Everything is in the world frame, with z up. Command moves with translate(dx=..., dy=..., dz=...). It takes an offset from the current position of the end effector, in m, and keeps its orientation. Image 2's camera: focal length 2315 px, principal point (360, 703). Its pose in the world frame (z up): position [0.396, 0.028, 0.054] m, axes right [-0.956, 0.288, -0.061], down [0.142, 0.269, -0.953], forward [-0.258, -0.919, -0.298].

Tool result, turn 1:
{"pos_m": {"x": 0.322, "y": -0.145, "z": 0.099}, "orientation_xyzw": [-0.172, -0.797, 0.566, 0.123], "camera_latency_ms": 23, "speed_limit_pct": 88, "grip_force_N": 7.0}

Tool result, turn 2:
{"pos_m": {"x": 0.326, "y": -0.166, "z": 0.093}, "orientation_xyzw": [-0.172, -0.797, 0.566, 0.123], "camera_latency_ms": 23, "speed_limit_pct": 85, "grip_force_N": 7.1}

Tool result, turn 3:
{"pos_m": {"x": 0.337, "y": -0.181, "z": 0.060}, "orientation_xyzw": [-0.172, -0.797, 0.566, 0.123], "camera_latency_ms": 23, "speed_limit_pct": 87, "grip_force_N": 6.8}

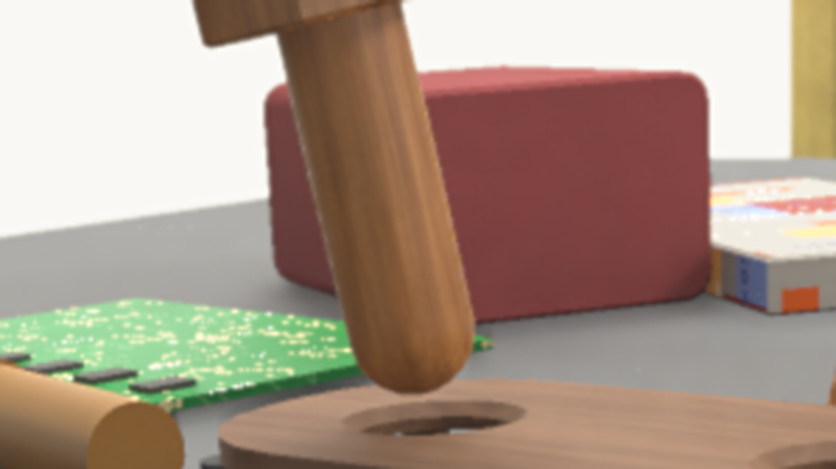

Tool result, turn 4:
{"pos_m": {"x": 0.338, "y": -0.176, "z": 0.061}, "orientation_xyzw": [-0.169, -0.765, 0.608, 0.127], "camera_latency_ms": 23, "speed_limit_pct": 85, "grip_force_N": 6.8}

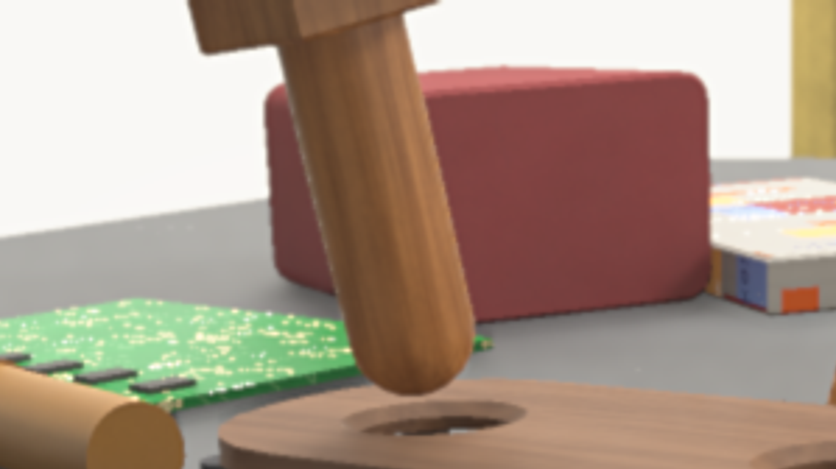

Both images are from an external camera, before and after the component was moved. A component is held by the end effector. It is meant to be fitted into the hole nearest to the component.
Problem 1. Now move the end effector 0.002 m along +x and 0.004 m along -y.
translate(dx=0.002, dy=-0.004, dz=0.000)
